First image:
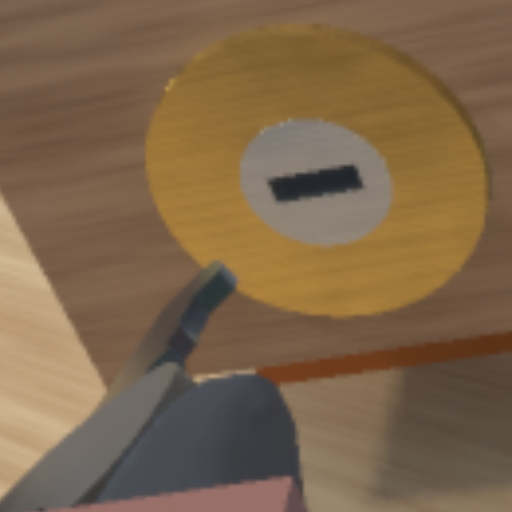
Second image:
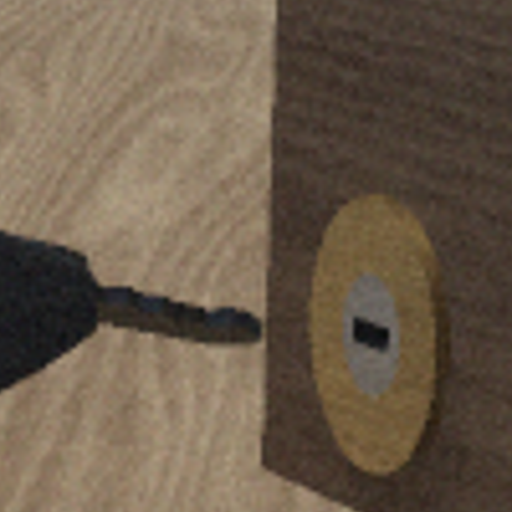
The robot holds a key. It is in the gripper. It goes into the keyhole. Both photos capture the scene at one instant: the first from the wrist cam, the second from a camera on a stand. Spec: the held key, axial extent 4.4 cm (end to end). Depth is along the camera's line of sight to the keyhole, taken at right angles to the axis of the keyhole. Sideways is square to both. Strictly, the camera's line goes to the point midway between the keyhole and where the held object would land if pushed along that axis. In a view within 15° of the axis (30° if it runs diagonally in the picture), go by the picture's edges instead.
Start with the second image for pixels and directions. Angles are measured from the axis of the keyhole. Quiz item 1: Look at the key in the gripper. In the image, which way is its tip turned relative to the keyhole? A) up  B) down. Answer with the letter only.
B
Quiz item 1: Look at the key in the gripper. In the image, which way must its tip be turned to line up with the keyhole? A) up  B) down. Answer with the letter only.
A
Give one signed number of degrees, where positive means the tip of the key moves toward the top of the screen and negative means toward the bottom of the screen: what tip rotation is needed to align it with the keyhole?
12
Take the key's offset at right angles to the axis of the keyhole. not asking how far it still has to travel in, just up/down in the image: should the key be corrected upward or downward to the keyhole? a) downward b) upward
a
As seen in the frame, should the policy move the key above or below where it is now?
Below
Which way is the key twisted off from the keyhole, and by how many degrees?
Counterclockwise, 26°
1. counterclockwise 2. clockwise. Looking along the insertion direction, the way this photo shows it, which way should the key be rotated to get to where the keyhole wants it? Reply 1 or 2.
2
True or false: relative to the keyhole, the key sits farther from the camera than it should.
True
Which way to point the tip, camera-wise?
Toward the camera.
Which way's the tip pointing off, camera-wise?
Away from the camera.
